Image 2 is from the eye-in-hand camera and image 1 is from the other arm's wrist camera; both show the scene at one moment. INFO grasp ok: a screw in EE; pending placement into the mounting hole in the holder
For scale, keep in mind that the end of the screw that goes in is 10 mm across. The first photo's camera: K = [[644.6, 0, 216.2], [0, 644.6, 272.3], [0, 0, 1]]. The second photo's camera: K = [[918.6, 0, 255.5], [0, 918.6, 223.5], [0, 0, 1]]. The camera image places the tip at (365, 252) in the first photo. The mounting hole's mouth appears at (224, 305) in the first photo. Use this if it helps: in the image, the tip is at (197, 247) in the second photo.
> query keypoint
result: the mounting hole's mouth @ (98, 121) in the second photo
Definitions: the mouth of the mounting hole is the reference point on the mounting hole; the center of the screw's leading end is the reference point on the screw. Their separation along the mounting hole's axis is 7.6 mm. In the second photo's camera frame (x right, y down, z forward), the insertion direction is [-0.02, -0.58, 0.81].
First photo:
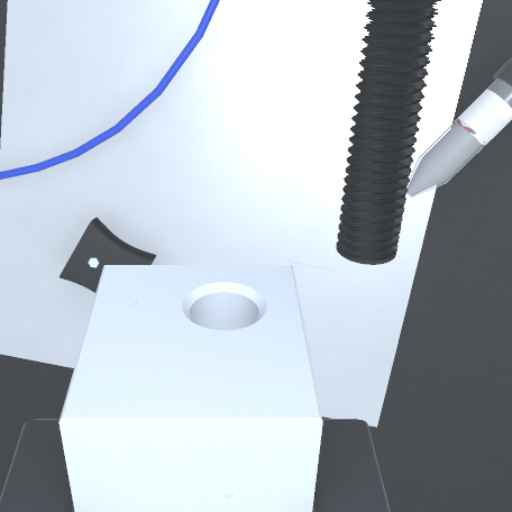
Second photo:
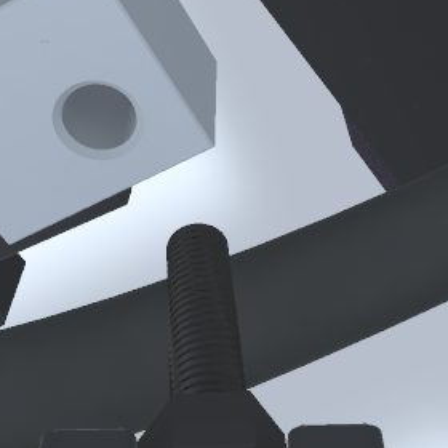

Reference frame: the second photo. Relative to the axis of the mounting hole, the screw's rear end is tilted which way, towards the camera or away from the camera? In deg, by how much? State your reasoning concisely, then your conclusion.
Tip at (197, 247)
30 mm back along its center line: (207, 384)
If it were straight, that would be at (191, 386)
The difference has a component of 3.2 px towards the camera
At about 5.51 px/mm, that's 3.2 / 5.51 = 0.6 mm
Its rear end leans asin(0.6 / 30) = 1° that way, so its tip points away from the camera
=> 1 degree towards
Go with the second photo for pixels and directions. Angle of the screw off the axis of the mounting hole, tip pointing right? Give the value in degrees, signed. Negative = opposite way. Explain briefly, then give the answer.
Tip at (197, 247)
30 mm back along its center line: (207, 384)
If it were straight, that would be at (191, 386)
The difference has a component of 15.8 px right
At about 7.67 px/mm, that's 15.8 / 7.67 = 2.1 mm
Its rear end leans asin(2.1 / 30) = 4° that way, so its tip points left
=> -4
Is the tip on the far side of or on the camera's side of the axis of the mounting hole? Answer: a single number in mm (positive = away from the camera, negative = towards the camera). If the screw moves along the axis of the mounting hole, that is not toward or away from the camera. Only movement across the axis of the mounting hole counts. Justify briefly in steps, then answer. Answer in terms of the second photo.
The second photo: tip at (197, 247), mounting hole at (98, 121)
The first photo: tip at (365, 252), mounting hole at (224, 305)
Let g be the gap along the axis, d the offset away from the second photo's camera, and s the offset to the right in the second photo
s ≈ 17.5 mm
In the second photo it looks 15.3 mm out along the axis: 0.5 g + 0.86 d - 0.11 s = 15.3
In the first photo it looks 8.8 mm out along the axis: 0.82 g - 0.34 d + 0.45 s = 8.8
Solving: g = 7.6 mm, d = 15.6 mm
=> 15.6
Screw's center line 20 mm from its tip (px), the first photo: (383, 131)
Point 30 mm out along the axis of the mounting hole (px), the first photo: (225, 127)
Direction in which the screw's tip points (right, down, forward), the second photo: [-0.10, -0.57, 0.81]
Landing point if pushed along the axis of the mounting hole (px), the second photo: (198, 219)
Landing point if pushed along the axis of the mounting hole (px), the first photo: (360, 290)
